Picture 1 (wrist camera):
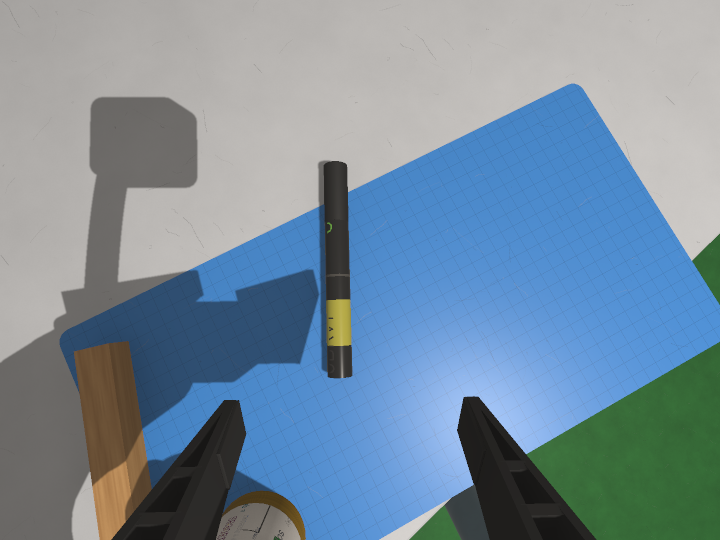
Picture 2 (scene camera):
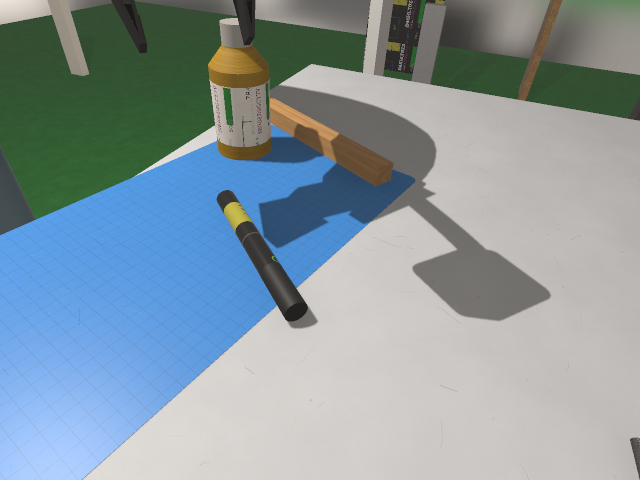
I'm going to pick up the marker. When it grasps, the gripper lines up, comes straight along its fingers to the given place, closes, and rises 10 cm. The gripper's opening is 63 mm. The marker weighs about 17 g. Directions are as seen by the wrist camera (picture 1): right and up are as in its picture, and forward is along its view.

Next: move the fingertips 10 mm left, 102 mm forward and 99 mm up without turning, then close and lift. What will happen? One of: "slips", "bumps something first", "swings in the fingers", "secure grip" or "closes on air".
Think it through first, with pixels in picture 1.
Open fingertips: (284, 172) and (393, 172)
Their height above the table: 44 mm
Way in: clear.
Between the pads: nothing. They close 29 mm short of it.
Answer: closes on air

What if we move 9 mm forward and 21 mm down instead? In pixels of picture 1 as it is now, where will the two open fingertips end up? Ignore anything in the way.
(252, 471) and (452, 467)

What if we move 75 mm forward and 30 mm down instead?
(292, 414) and (417, 412)

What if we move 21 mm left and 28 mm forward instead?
(211, 385) and (383, 383)

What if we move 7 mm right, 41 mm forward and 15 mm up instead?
(293, 338) and (448, 336)
